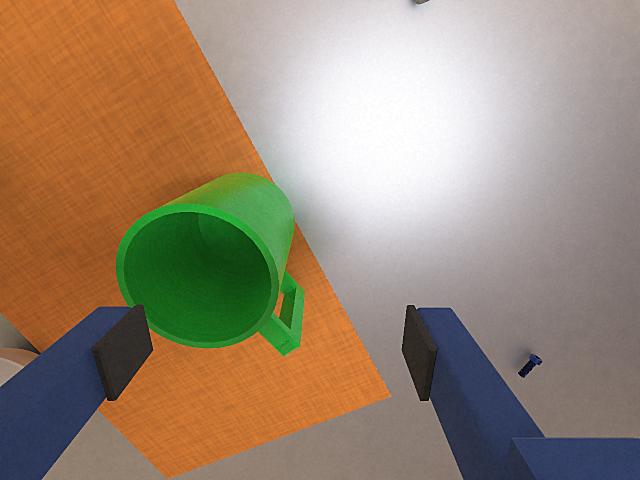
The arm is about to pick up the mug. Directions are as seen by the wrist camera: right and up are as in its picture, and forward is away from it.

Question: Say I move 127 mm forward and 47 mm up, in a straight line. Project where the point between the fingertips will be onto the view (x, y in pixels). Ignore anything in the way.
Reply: (300, 213)

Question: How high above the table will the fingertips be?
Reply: 1 mm

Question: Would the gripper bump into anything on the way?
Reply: Yes.

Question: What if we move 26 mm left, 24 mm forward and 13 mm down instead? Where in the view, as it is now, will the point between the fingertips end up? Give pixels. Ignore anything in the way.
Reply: (220, 342)

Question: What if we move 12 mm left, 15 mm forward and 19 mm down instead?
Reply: (250, 368)

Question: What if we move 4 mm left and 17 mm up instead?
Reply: (262, 274)

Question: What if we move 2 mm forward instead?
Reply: (277, 326)

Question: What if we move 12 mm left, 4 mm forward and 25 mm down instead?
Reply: (243, 399)

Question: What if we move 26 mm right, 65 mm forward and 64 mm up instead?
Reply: (344, 170)

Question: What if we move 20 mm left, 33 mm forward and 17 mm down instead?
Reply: (241, 346)

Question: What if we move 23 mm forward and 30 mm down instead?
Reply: (284, 388)
